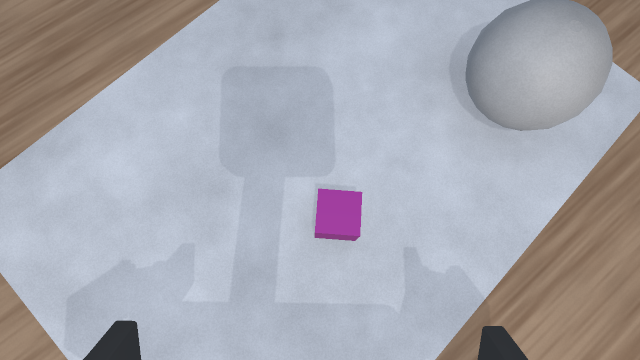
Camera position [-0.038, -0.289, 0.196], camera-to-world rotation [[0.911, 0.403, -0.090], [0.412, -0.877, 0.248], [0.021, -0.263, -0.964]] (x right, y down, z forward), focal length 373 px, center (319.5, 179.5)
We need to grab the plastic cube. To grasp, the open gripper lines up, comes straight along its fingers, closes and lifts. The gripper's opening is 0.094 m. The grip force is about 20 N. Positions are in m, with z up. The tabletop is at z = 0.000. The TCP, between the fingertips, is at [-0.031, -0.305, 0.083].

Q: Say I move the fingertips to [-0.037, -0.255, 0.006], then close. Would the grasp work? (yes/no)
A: yes

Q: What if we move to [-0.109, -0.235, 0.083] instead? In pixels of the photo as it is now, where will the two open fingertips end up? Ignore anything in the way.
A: [50, 43] and [325, 51]

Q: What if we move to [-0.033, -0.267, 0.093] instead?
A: [190, 212] and [527, 218]

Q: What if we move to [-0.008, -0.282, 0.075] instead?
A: [256, 299] and [557, 303]

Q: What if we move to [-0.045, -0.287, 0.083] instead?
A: [130, 264] and [449, 269]
